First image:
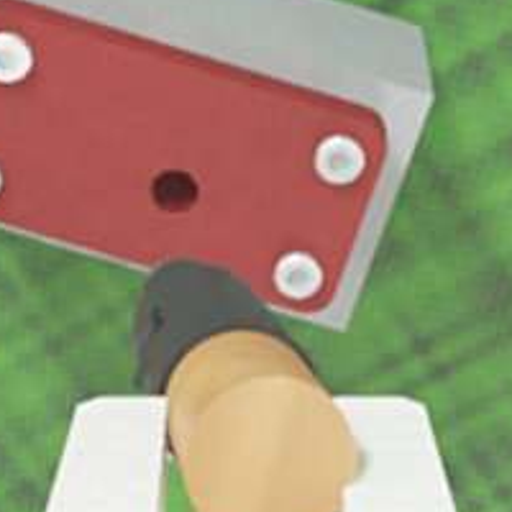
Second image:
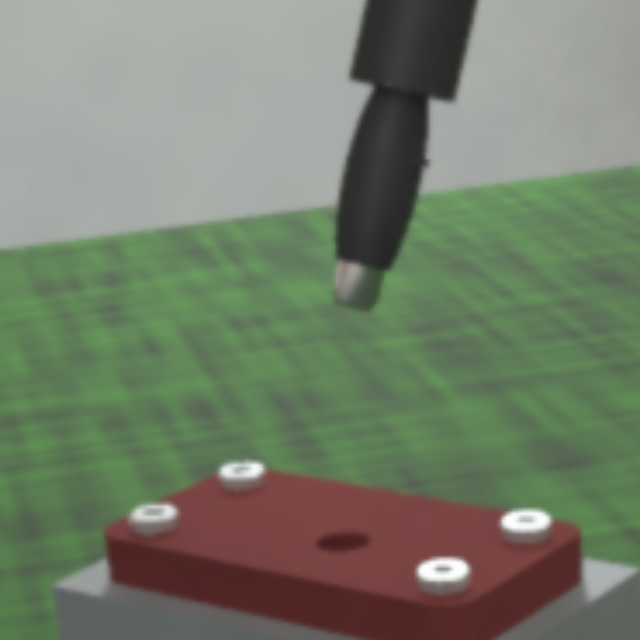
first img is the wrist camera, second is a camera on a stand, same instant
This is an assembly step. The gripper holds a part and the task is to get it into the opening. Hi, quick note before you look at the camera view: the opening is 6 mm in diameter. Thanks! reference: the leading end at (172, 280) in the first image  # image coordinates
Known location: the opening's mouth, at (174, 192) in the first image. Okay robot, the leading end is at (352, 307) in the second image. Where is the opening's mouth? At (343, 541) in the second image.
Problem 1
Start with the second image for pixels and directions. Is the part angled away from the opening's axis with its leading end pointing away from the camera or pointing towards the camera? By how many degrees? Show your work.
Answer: If it were straight, the part would be seen about 75° from end-on
It's seen about 86° from end-on
Its back end leans 86 - 75 = 11° away from the camera, so its leading end points towards the camera
So: 11° towards
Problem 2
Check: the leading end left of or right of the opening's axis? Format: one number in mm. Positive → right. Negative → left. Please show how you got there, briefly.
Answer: Leading end at (352, 307), opening at (343, 541)
Gap along the axis ≈ 27.7 mm
Pushed straight in, it lands at (371, 537)
Its miss has a component of 28.3 px right
Scale that way ≈ 8.61 px/mm
Offset = 28.3 / 8.61 = 3.3 mm
So: +3.3
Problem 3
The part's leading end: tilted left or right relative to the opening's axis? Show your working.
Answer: Leading end at (352, 307)
30 mm back along its center line: (412, 43)
If it were straight, that would be at (331, 40)
The difference has a component of 81.8 px right
At about 9.14 px/mm, that's 81.8 / 9.14 = 8.9 mm
Its back end leans asin(8.9 / 30) = 17° that way, so its leading end points left
So: left
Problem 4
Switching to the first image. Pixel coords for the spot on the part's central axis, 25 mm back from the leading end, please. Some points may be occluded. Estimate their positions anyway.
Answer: (199, 331)
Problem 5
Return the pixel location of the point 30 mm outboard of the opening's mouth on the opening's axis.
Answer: (143, 304)
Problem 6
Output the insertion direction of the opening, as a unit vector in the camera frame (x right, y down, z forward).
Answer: [0.06, -0.37, 0.93]
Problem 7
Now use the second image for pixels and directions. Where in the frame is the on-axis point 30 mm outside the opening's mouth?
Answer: (322, 291)
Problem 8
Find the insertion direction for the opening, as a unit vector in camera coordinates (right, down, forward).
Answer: [0.08, 0.94, 0.32]
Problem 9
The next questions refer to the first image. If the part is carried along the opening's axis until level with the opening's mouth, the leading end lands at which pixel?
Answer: (196, 180)
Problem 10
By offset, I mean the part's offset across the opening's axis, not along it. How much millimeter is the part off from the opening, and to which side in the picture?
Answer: 2.3 mm to the right
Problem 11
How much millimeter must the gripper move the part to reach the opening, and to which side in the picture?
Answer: 2.3 mm to the left
